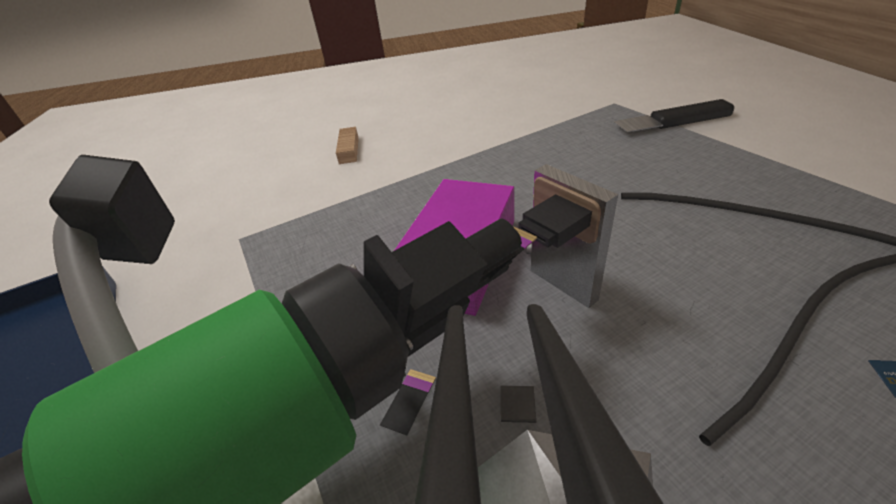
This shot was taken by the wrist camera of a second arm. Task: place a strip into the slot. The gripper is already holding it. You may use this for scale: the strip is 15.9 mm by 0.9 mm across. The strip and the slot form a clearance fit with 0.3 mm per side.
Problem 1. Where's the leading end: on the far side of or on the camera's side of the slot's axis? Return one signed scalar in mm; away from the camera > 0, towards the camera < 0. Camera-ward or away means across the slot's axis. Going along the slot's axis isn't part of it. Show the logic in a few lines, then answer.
Leading end at (523, 231), slot at (533, 234)
Gap along the axis ≈ 7.8 mm
Pushed straight in, it lands at (534, 225)
Its miss has a component of 6.4 px towards the camera
Scale that way ≈ 1.19 px/mm
Offset = 6.4 / 1.19 = 5.4 mm
Final answer: -5.4
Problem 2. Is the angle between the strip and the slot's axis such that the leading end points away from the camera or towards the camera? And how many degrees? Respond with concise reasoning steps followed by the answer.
Leading end at (523, 231)
10 mm back along its center line: (511, 242)
If it were straight, that would be at (509, 240)
The difference has a component of 0.6 px towards the camera
At about 1.14 px/mm, that's 0.6 / 1.14 = 0.5 mm
Its back end leans asin(0.5 / 10) = 3° that way, so its leading end points away from the camera
Final answer: away, 3 degrees
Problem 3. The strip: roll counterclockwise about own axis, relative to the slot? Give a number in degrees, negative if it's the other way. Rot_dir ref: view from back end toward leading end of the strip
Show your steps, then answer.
Across its leading end, its midline runs from (511, 226) to (537, 237)
Matched to the slot, that would run from (511, 226) to (537, 237)
So it's rolled about 0°
Final answer: 0
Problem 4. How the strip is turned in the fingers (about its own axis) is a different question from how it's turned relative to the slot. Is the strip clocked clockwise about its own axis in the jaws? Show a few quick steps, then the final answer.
Across its leading end, its midline runs from (511, 226) to (537, 237)
Square in the fingers, that would run from (511, 221) to (535, 241)
So it's rolled about 23° counterclockwise
Final answer: no
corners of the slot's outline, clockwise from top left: (521, 227), (545, 240), (545, 242), (521, 229)
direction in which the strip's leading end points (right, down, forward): [0.69, -0.54, 0.49]
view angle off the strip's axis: 51 degrees
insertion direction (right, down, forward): [0.78, -0.45, 0.44]
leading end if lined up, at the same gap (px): (522, 241)
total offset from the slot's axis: 6.6 mm
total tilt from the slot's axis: 8 degrees
